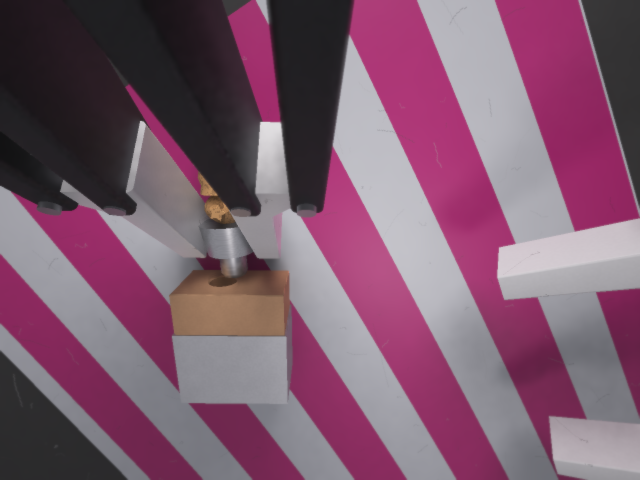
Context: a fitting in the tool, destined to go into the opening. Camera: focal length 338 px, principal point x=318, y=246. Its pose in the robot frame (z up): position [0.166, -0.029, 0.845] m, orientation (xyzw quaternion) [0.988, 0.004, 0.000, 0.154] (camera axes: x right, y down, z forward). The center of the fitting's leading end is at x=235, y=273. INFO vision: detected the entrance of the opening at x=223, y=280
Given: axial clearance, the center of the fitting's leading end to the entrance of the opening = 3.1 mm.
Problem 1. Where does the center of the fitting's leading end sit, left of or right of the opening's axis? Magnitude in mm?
right, 5 mm
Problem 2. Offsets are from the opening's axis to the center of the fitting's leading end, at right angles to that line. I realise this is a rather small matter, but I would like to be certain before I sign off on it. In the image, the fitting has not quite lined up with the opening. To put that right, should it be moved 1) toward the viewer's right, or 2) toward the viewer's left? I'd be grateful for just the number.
2
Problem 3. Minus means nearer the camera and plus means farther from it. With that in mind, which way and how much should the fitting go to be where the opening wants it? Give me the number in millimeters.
+2 mm
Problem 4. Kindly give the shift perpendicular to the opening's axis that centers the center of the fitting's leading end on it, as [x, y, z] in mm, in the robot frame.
[-5.0, 0.0, -0.5]
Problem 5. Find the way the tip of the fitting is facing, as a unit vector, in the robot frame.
[0.06, -1.00, -0.01]
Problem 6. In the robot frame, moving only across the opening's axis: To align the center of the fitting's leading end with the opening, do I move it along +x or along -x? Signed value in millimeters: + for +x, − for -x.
-5
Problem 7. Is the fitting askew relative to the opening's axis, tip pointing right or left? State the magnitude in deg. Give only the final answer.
right, 3°
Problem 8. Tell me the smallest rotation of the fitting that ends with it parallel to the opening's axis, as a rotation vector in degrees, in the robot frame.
[0, 0, -3]
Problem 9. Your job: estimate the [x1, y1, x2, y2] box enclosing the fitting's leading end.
[224, 269, 246, 278]
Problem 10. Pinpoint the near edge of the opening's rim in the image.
x=223, y=286
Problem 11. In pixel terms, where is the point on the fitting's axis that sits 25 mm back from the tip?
x=226, y=208
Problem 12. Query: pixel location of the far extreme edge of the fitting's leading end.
x=234, y=270
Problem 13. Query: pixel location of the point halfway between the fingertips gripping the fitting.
x=233, y=233
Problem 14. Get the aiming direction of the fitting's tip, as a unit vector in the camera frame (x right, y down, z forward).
[0.05, 0.95, 0.31]
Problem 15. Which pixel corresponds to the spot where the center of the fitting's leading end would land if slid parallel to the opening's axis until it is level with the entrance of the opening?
x=235, y=281
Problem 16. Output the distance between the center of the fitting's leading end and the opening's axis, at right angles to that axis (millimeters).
5 mm
